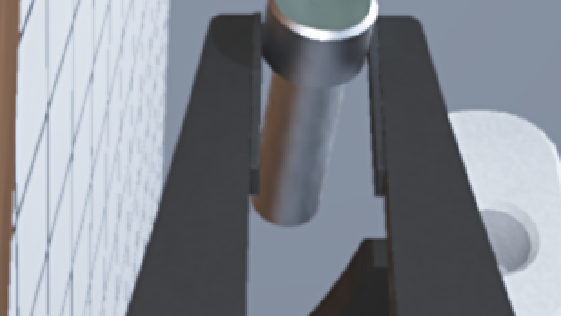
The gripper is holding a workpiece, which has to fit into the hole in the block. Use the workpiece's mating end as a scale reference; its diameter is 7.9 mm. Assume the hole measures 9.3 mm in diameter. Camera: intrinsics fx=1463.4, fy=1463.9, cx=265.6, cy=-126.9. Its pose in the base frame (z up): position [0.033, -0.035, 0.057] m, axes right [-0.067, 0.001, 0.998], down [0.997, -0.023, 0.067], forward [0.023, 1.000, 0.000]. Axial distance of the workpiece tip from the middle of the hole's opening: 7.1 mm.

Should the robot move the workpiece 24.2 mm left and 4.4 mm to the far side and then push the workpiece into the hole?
Not yet. That move goes the wrong way. Tilt the workpiece's tail end 6.1 degrees left and 3.6 degrees to the near side, pivoting on its tip. Move the workpiece 24.2 mm right and 4.4 mm to the far side. Then slide it straight in.
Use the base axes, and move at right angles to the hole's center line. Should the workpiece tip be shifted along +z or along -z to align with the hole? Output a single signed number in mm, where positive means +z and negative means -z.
24.5
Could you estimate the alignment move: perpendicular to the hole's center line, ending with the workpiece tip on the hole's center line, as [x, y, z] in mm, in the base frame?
[-2.3, 0.8, 24.5]
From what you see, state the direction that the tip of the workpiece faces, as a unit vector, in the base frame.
[0.81, 0.58, -0.06]
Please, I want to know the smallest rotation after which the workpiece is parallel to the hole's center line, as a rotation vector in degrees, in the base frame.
[4, -5, 3]
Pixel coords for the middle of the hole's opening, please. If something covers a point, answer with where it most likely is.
[492, 236]
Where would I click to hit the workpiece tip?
[283, 205]
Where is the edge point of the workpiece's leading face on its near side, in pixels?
[280, 224]
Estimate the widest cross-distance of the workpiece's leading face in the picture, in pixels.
49 px
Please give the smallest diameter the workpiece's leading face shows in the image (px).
38 px
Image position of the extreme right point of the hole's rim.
[532, 240]
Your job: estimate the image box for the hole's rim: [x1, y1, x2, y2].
[452, 204, 532, 269]
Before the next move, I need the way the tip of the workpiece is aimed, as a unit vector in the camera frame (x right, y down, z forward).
[-0.12, 0.79, 0.60]
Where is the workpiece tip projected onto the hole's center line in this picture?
[498, 198]
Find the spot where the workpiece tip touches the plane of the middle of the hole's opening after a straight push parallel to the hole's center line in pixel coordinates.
[283, 243]
